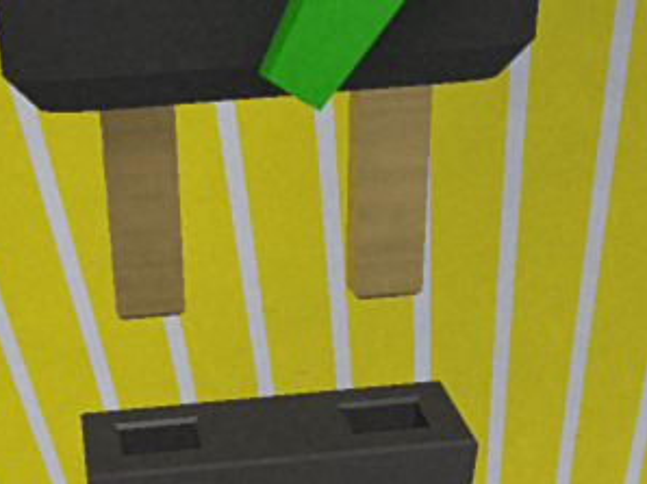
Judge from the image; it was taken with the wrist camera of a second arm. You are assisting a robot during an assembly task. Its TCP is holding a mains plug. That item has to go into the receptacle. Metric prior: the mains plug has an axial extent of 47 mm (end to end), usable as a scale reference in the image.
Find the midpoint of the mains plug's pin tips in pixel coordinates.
[267, 303]
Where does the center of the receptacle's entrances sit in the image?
[273, 425]
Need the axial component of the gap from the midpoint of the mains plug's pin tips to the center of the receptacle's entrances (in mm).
10
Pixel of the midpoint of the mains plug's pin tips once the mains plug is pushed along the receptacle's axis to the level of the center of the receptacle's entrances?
[265, 398]
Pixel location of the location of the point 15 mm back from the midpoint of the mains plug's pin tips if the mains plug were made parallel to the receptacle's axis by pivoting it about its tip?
[270, 136]
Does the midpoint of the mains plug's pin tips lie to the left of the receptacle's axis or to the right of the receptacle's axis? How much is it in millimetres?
1 mm left
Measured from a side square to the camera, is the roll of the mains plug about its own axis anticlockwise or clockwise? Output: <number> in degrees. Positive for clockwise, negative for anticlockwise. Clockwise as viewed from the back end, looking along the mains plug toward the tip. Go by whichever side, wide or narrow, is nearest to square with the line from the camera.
-9
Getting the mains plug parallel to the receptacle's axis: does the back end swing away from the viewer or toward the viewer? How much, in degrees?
10° toward
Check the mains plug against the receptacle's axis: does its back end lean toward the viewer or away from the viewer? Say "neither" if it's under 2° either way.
Away
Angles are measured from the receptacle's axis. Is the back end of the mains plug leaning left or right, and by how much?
Left, 2°
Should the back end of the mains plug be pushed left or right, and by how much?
Right, 2°
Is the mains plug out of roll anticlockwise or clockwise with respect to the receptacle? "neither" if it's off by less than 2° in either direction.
neither
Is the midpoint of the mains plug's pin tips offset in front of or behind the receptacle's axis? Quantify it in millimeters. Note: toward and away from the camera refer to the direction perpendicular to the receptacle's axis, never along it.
5 mm behind
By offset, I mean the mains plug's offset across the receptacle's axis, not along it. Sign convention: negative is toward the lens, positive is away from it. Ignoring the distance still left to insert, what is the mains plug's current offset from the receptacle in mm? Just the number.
5
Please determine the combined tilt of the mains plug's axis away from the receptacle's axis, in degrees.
10
